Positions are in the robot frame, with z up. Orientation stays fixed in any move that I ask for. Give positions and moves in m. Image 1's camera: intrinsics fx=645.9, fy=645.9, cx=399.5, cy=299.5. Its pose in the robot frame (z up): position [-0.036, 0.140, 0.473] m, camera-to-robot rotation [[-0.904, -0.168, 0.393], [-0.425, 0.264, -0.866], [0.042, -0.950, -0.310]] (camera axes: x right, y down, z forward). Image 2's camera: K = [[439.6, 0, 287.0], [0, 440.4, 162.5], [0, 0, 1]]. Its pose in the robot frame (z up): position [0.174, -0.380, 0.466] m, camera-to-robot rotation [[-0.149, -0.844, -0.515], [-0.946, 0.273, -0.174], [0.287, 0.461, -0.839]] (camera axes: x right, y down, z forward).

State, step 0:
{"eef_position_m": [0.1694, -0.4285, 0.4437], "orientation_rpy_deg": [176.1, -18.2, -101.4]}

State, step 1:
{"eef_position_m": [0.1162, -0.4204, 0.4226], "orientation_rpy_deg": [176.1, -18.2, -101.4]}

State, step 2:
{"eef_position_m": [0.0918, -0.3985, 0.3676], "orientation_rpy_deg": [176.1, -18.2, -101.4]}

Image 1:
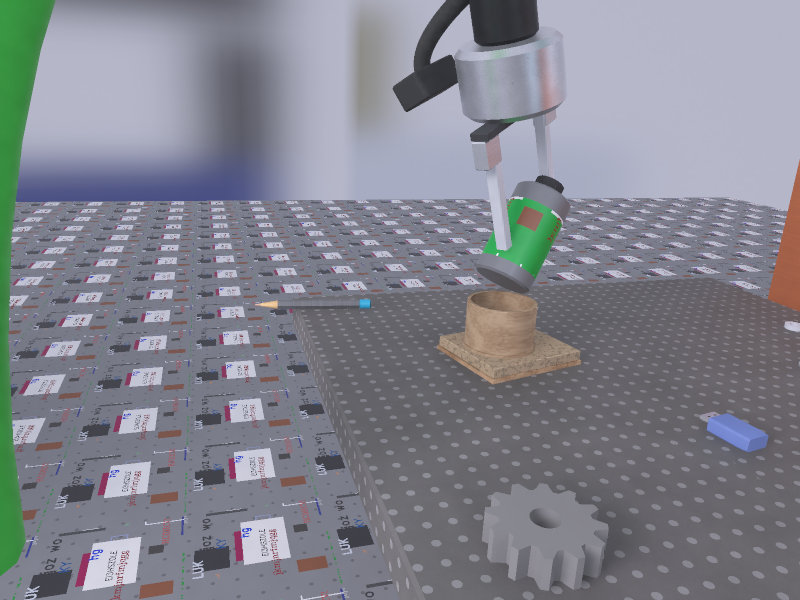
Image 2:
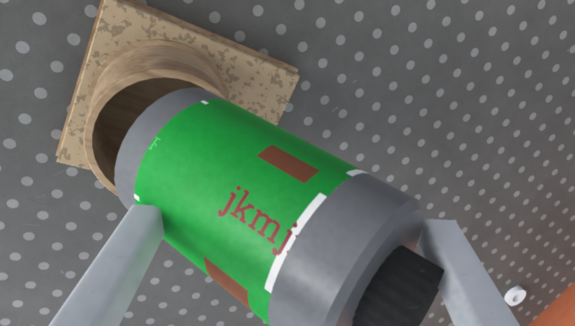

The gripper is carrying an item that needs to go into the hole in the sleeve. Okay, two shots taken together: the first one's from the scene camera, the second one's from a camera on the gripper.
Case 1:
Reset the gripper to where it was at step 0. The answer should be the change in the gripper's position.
[0.0776, -0.0300, 0.0761]

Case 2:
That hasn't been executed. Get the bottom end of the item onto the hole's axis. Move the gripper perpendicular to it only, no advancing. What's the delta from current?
[-0.0037, 0.0031, 0.0000]

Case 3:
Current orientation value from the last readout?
[176.1, -18.2, -101.4]
